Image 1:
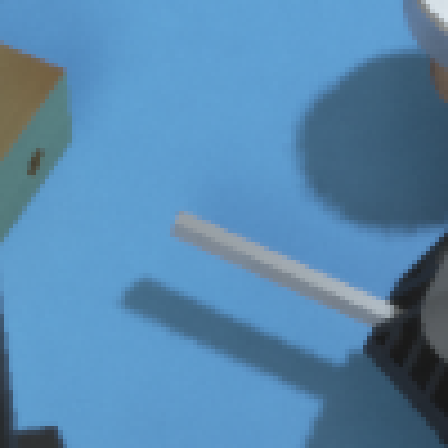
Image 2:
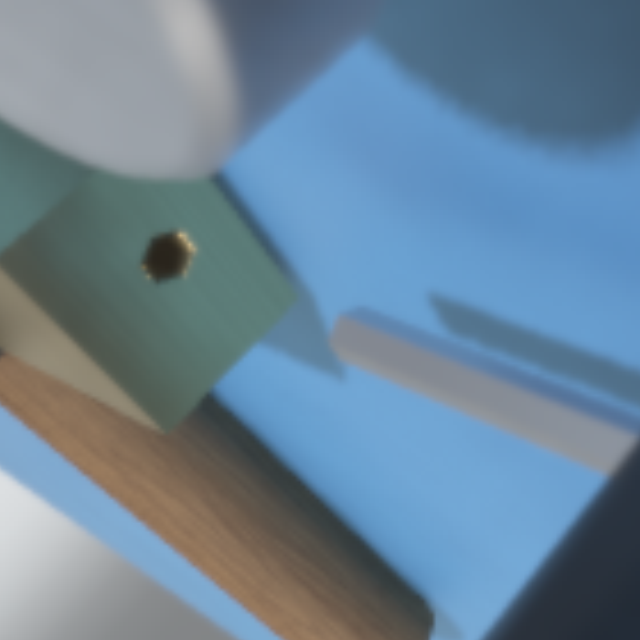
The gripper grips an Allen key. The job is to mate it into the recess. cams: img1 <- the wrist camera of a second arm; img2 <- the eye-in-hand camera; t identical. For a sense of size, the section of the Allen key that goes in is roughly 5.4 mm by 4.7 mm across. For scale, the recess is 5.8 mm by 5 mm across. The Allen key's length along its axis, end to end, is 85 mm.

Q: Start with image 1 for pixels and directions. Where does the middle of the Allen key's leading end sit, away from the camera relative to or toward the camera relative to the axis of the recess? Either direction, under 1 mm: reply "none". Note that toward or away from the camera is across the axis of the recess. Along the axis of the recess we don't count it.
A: none
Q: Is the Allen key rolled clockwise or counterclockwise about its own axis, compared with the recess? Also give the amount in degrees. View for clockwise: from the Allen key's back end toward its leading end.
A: 0°
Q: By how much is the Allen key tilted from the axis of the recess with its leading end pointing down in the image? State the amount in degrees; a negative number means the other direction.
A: -1
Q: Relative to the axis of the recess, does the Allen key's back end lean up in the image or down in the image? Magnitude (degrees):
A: down, 1°
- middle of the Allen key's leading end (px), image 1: [176, 223]
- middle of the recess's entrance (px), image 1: [36, 161]
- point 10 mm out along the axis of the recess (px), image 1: [85, 183]
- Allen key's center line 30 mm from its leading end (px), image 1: [333, 294]
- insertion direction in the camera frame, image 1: [-0.86, -0.38, 0.35]
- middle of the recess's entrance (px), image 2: [168, 257]
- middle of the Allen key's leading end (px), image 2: [349, 331]
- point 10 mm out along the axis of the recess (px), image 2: [228, 282]
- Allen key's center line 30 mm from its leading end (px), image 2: [598, 435]
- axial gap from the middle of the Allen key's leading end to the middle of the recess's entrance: 28 mm
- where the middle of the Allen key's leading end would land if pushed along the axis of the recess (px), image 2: [168, 257]
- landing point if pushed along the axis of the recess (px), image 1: [36, 161]
